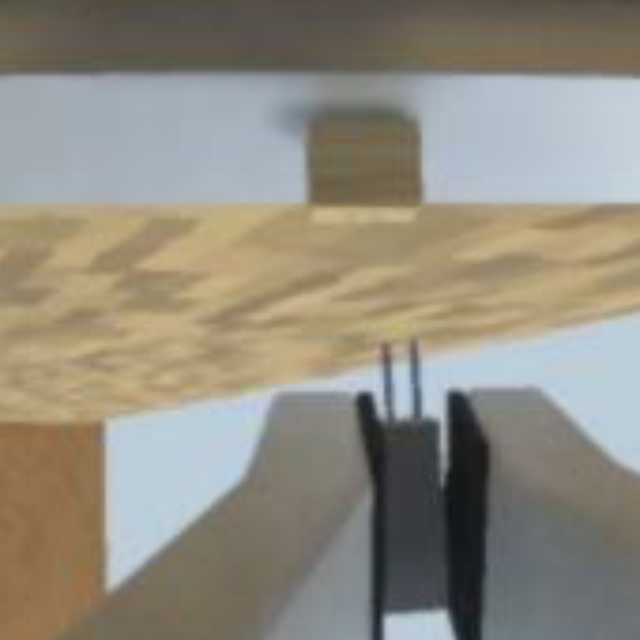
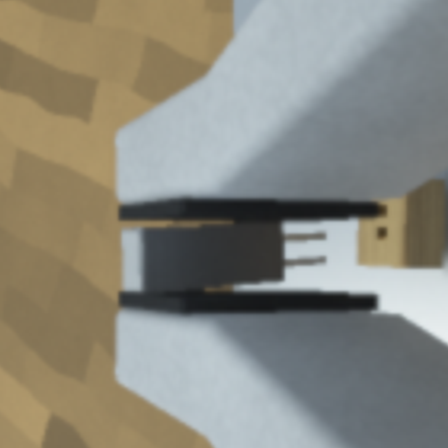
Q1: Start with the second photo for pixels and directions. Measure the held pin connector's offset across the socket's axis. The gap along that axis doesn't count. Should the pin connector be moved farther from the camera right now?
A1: Yes
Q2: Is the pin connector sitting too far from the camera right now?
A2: No
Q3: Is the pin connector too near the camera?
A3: Yes
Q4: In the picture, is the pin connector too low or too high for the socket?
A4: It's too low in the picture.
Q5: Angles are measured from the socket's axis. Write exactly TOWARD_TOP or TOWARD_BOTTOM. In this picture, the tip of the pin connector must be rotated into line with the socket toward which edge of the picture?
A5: TOWARD_BOTTOM
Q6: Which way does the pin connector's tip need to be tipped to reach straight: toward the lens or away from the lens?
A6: Away from the lens, by 8°.
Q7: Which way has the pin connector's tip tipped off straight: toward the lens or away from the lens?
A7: Toward the lens, by 8°.
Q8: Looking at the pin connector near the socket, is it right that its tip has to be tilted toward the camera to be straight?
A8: No
